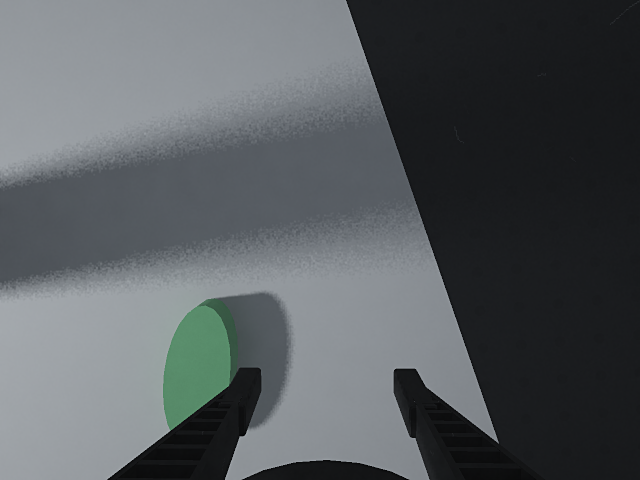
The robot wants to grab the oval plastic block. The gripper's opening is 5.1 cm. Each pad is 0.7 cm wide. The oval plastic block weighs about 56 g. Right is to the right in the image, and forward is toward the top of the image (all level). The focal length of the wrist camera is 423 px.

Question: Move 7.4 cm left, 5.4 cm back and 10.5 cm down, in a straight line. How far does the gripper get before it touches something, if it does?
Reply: About 12.2 cm

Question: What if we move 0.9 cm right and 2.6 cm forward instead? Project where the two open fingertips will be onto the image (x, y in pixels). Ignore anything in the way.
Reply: (283, 314) and (416, 315)

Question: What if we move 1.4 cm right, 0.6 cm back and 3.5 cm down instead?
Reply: (303, 363) and (412, 364)

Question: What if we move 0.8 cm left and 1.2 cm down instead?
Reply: (246, 368) and (368, 369)

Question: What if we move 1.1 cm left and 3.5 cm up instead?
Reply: (208, 425) and (375, 427)
